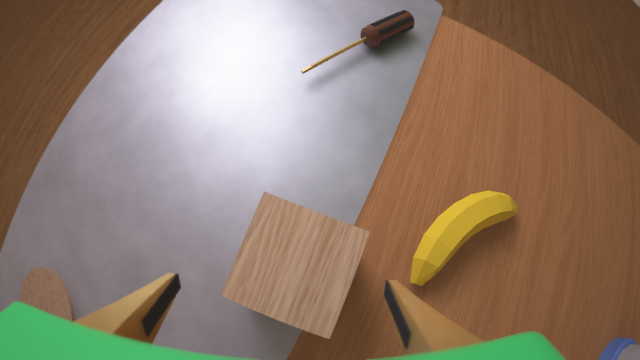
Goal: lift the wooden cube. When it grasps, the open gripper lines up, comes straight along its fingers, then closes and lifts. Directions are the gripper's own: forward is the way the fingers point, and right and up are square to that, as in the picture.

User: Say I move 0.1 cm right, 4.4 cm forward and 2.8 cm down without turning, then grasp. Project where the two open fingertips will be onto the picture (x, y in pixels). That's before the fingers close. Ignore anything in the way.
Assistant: (220, 283) and (361, 286)

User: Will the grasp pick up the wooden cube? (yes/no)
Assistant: yes

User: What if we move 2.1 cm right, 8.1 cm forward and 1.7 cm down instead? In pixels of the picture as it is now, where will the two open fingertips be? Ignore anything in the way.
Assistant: (264, 240) and (383, 241)

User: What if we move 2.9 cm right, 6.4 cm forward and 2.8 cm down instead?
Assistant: (275, 268) and (401, 267)
